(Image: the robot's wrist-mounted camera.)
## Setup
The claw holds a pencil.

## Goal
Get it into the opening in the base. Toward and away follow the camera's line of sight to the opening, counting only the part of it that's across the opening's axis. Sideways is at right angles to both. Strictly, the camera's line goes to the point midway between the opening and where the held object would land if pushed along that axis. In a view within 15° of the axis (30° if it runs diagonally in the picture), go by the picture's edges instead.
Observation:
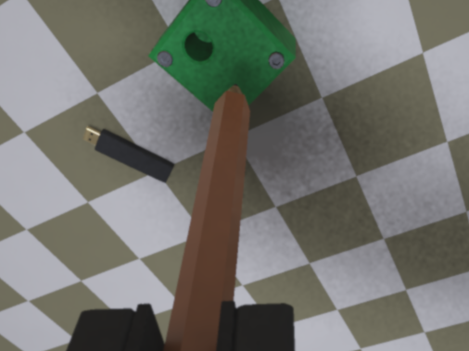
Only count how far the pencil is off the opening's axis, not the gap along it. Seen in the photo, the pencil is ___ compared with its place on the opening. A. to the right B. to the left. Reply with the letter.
A

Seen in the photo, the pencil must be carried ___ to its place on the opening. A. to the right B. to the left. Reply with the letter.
B

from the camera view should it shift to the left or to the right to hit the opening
to the left

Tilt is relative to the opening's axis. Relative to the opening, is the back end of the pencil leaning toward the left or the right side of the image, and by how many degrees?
Toward the right side, 2 degrees

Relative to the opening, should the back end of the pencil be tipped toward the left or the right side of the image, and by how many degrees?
Toward the left side, 2 degrees

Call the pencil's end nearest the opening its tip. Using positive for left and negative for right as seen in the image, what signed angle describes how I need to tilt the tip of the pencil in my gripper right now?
-2°

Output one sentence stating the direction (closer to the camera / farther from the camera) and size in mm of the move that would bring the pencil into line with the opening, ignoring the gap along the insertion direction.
Move it 9.9 mm farther from the camera.
